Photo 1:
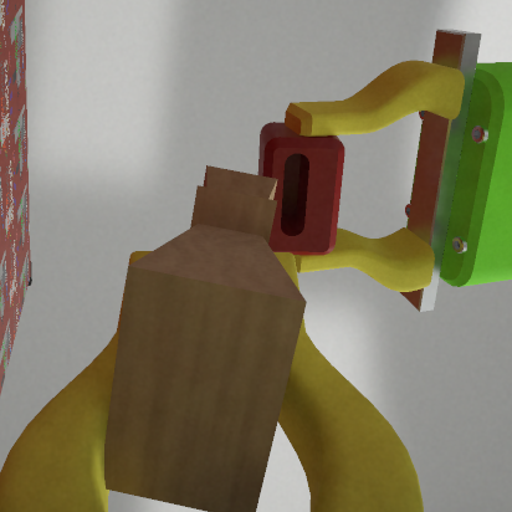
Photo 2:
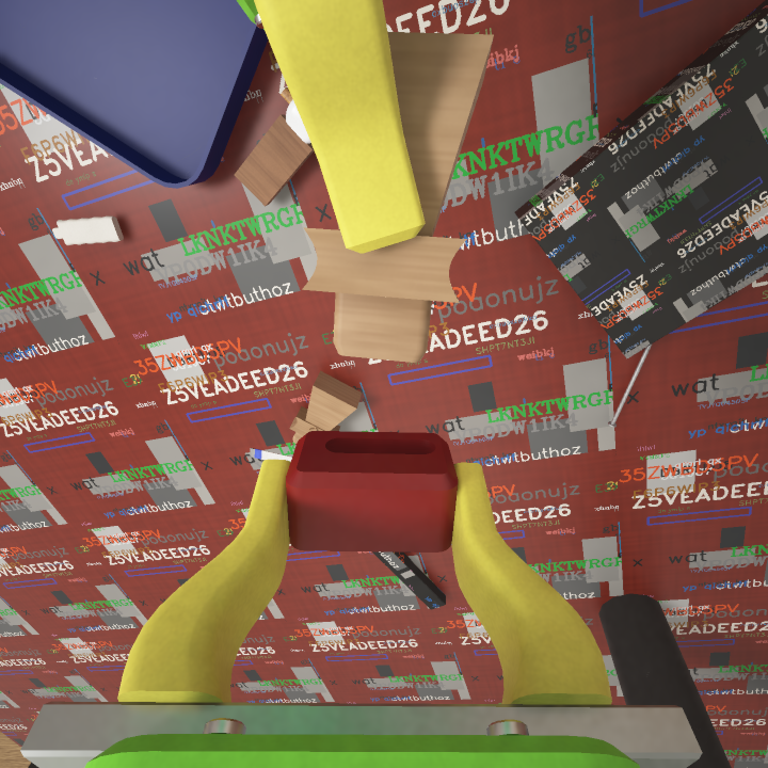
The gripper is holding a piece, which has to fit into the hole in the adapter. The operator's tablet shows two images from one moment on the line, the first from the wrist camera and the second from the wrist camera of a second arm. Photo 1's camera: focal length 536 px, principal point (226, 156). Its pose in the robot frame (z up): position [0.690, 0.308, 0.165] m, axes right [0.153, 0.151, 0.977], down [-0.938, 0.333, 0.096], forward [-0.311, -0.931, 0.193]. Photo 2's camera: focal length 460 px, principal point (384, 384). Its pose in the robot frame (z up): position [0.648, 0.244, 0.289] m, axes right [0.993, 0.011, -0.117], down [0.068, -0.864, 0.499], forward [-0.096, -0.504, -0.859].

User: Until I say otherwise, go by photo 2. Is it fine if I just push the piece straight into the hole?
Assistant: Not yet. Swing the piece's tail end 3° left and 6° to the near side, pivoting on its leading end. Turn it 8° counterclockwise, as seen from its tail end. Shift the piece 0.8 mm right and 16.6 mm to the near side. Then guide it straight in.

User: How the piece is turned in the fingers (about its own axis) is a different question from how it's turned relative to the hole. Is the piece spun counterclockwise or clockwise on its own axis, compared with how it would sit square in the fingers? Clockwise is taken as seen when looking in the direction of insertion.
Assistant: clockwise
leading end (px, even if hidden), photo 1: (233, 220)
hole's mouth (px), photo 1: (294, 195)
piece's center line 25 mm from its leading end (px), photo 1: (223, 269)
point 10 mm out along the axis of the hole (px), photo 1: (300, 211)
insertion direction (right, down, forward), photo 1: [-0.01, -0.32, 0.95]
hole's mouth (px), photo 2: (380, 445)
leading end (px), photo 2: (379, 357)
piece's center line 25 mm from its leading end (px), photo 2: (386, 247)
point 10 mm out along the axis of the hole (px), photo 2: (381, 403)
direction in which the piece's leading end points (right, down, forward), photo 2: [-0.07, 0.96, 0.27]
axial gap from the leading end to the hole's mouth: 14.4 mm
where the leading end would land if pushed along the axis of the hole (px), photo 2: (377, 412)
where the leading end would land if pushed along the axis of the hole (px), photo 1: (232, 196)

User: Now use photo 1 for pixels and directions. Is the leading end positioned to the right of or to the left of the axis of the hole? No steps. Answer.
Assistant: left

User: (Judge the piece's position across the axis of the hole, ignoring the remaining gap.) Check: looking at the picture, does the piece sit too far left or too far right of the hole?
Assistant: Too far left
